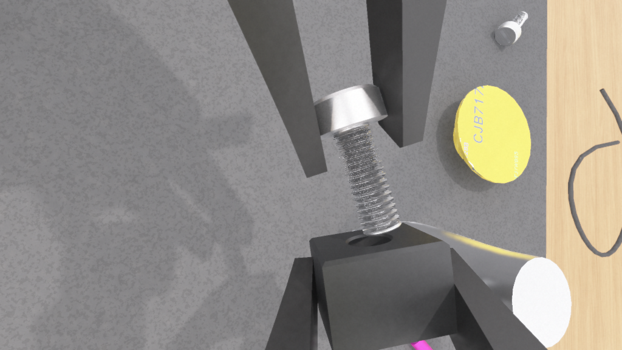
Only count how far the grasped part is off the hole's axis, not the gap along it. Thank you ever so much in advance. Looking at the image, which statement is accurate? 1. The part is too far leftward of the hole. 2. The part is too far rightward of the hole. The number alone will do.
2
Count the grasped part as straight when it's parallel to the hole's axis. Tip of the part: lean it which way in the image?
Left
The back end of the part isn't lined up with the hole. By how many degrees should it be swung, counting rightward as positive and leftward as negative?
+10°
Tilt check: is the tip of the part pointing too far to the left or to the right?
right
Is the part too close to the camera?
Yes.
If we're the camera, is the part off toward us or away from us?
toward us
